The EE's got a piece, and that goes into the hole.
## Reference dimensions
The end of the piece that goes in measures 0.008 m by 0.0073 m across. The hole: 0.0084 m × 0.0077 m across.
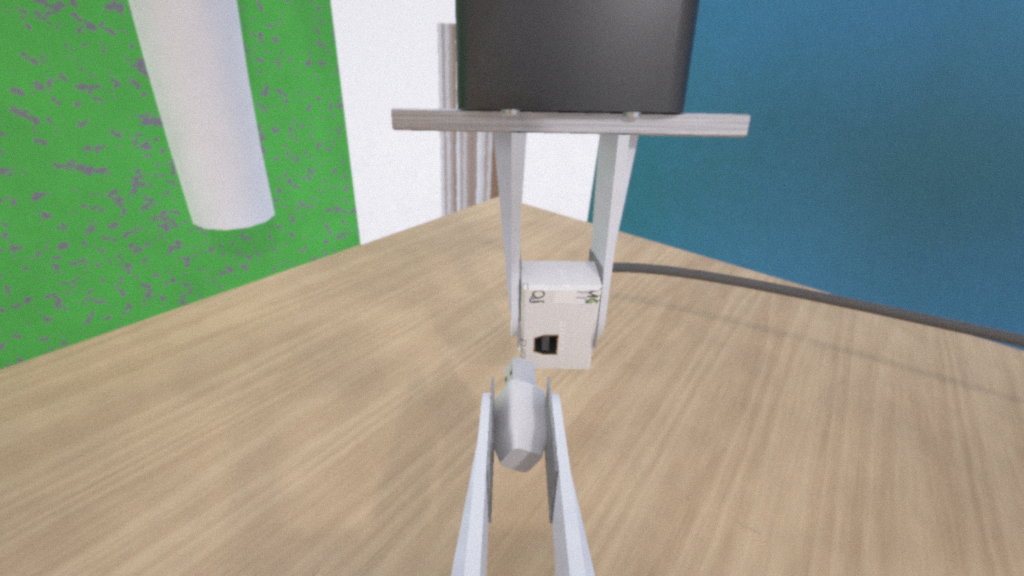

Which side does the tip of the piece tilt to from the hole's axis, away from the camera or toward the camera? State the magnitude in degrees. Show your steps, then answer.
If it were straight, the piece would be seen about 44° from end-on
It's seen about 47° from end-on
Its tail end leans 47 - 44 = 3° away from the camera, so its tip points toward the camera
Answer: 3 deg toward
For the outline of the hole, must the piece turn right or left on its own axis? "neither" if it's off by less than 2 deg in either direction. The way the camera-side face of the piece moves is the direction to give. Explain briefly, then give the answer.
Across its tip, its midline runs from (508, 362) to (528, 369)
Matched to the hole, that would run from (507, 366) to (529, 366)
So it's rolled about 28° right
Answer: Left
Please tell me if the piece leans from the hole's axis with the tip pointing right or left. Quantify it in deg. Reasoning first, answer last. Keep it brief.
Tip at (518, 366)
30 mm back along its center line: (520, 448)
If it were straight, that would be at (519, 446)
The difference has a component of 0.5 px right
At about 3.73 px/mm, that's 0.5 / 3.73 = 0.1 mm
Its tail end leans asin(0.1 / 30) = 0° that way
Answer: 0 deg
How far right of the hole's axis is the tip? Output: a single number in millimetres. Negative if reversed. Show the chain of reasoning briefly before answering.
Tip at (518, 366), hole at (545, 344)
Gap along the axis ≈ 9.6 mm
Pushed straight in, it lands at (518, 346)
Its miss has a component of 27.6 px left
Scale that way ≈ 2.93 px/mm
Offset = 27.6 / 2.93 = 9.4 mm
Answer: -9.4
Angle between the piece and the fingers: 2 deg
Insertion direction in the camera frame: [0.00, -0.56, 0.83]
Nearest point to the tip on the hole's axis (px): (547, 364)
